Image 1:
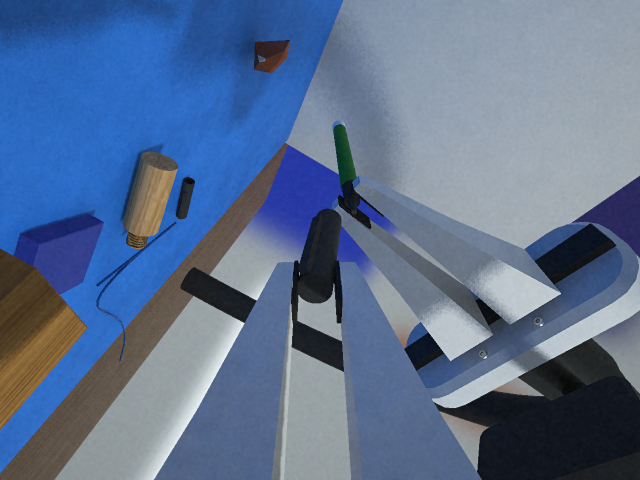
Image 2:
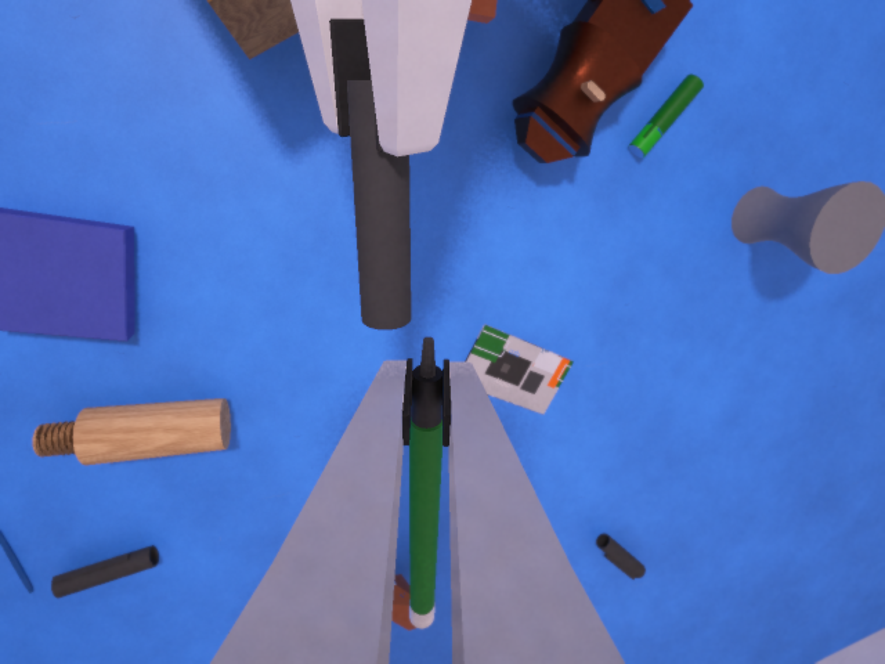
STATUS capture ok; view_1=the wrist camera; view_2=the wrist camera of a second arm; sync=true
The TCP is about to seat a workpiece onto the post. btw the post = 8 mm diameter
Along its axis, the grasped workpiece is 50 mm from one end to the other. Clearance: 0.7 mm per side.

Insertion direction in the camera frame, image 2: [-0.03, 0.82, 0.57]
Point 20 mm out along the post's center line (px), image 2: (430, 259)
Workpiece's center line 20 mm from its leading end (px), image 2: (383, 236)
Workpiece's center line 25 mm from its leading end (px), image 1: (322, 249)
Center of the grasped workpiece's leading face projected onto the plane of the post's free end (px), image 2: (386, 323)

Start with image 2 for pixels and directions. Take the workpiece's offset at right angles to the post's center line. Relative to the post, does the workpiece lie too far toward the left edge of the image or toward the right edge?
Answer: It lies too far toward the left edge.

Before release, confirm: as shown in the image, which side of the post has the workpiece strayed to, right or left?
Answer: Left
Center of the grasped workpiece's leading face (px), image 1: (328, 220)
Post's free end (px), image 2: (428, 339)

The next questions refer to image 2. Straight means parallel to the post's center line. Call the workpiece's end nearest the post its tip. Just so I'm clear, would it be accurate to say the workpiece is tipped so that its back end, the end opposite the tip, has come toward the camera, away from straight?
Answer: No

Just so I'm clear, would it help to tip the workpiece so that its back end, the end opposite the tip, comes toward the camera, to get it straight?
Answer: Yes
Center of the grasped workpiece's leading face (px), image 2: (386, 319)
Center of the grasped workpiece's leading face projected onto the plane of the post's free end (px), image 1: (328, 219)

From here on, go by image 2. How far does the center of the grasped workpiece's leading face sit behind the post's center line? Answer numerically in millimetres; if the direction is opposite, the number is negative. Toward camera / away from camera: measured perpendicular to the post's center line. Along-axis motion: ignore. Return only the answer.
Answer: +6.9

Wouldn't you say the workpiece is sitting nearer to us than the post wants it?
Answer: No
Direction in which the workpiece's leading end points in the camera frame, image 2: [-0.02, 0.89, 0.45]
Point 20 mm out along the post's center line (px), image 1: (358, 237)
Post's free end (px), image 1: (354, 212)
